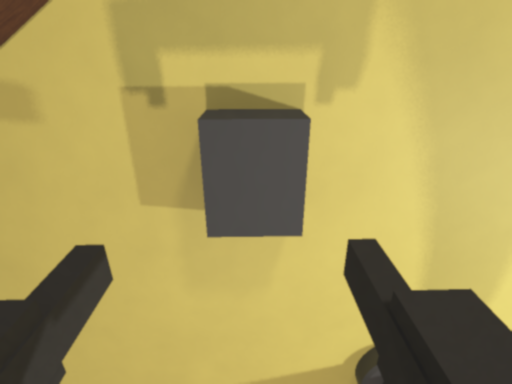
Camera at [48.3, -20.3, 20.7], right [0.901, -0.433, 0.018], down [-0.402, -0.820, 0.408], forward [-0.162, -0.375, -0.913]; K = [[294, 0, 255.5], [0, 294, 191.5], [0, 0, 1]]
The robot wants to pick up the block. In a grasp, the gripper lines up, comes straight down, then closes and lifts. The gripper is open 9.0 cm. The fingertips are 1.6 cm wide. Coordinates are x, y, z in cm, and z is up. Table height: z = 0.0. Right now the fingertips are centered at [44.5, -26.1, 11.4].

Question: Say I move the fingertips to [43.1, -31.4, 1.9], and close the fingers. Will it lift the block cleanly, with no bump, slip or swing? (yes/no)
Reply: no
